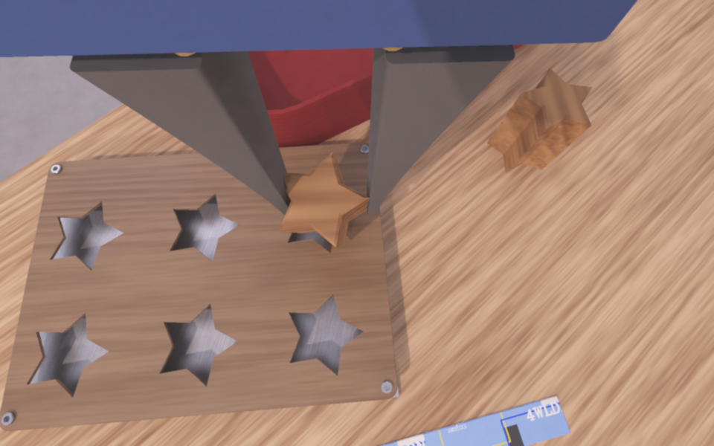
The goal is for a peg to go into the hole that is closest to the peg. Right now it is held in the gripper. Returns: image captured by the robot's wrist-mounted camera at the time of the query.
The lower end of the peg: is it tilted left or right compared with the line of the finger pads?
right

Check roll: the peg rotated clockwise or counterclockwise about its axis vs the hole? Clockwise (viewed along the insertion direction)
clockwise

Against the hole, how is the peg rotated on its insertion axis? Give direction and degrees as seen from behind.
Clockwise 2°

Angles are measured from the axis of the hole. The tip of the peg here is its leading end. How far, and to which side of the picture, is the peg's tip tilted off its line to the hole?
6° to the right

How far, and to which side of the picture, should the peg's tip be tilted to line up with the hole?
6° to the left

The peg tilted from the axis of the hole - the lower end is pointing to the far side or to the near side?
far side

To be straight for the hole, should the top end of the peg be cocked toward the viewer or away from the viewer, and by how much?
Away from the viewer, 14°

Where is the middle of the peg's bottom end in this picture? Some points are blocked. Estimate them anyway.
(331, 210)

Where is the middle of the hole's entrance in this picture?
(317, 219)

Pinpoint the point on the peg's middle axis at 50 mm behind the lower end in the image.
(319, 200)

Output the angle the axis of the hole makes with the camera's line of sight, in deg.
19°

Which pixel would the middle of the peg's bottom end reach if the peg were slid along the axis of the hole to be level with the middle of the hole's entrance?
(332, 216)

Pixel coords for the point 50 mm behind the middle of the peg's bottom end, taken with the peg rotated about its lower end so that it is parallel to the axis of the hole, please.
(323, 168)
